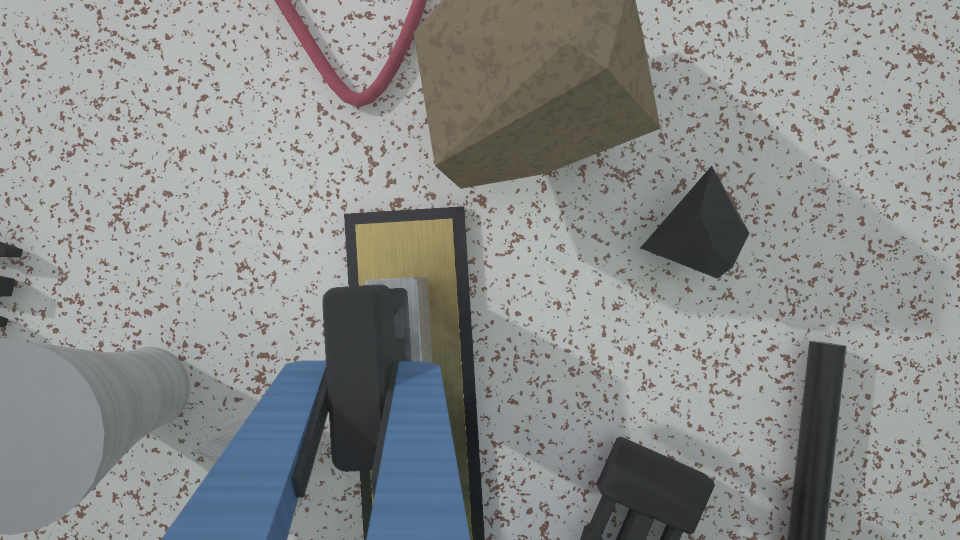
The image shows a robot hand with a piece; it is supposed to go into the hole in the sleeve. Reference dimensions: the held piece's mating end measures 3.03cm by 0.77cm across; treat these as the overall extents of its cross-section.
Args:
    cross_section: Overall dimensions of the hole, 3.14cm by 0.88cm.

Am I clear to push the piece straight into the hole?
Yes. It's lined up and straight, so slide it straight in.
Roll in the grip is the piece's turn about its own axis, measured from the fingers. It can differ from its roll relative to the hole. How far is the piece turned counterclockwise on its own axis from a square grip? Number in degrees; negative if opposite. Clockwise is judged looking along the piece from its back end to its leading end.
4
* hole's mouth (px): (394, 345)
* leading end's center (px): (389, 349)
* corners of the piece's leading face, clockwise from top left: (371, 298), (401, 296), (407, 401), (378, 403)
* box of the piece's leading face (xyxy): [371, 296, 407, 403]
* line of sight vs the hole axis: 11 degrees
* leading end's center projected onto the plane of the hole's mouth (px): (395, 344)
